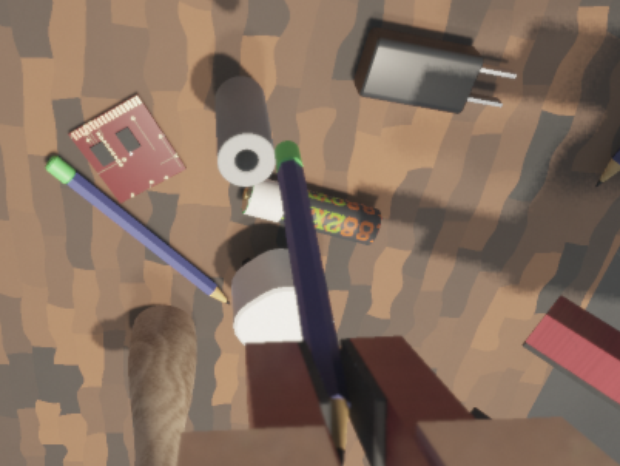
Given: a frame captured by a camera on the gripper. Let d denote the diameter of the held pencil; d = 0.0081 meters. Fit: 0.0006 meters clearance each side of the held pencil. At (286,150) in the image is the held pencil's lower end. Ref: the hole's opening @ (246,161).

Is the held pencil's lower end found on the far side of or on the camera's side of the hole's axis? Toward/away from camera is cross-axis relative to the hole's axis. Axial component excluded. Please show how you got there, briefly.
Leading end at (286,150), hole at (246,161)
Gap along the axis ≈ 35.7 mm
Pushed straight in, it lands at (276,103)
Its miss has a component of 51.1 px towards the camera
Scale that way ≈ 2.51 px/mm
Offset = 51.1 / 2.51 = 20.4 mm
Answer: Camera's side
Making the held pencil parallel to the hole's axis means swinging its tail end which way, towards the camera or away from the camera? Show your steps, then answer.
Leading end at (286,150)
50 mm back along its center line: (303,245)
If it were straight, that would be at (304,239)
The difference has a component of 5.9 px away from the camera
At about 3.09 px/mm, that's 5.9 / 3.09 = 1.9 mm
Its tail end leans asin(1.9 / 50) = 2° that way, so its leading end points towards the camera
Answer: Towards
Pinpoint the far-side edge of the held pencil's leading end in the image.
(287,158)
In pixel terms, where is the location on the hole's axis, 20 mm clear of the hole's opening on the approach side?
(249,188)
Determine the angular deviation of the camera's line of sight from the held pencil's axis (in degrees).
30
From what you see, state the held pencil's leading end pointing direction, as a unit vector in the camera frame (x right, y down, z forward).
[-0.02, -0.68, 0.73]
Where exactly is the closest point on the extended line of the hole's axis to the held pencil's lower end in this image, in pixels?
(252,211)
